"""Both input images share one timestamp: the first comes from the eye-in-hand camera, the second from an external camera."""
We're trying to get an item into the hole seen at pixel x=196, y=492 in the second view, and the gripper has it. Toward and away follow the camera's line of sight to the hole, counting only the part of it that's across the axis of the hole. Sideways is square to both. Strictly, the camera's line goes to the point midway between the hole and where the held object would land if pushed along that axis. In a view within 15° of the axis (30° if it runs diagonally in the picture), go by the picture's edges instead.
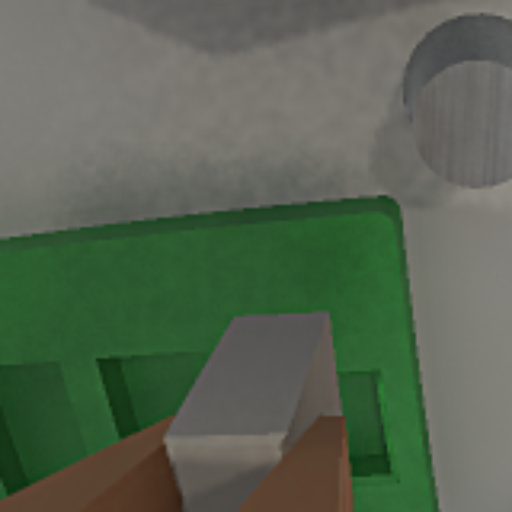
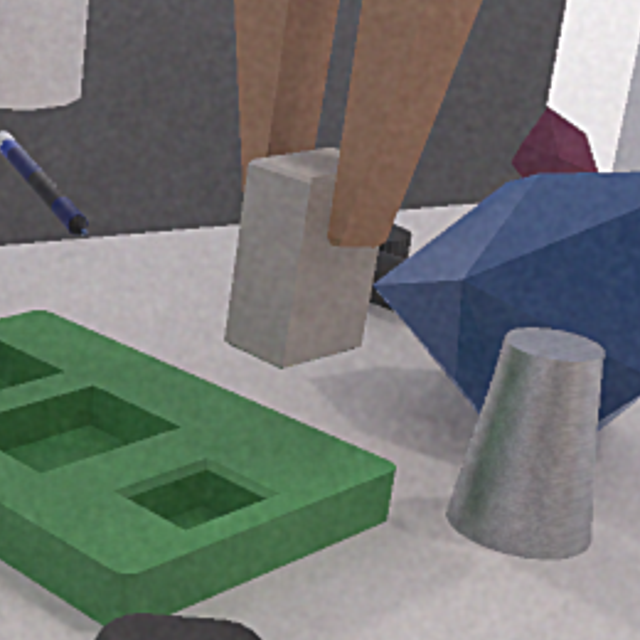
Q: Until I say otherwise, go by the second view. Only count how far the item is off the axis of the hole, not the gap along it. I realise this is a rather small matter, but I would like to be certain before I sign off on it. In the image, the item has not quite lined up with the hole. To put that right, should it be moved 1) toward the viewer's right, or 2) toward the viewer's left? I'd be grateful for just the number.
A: 2
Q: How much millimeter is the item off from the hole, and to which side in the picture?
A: 15.1 mm to the right
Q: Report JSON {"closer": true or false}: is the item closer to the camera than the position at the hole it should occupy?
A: {"closer": false}
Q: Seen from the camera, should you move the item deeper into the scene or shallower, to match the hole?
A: Shallower
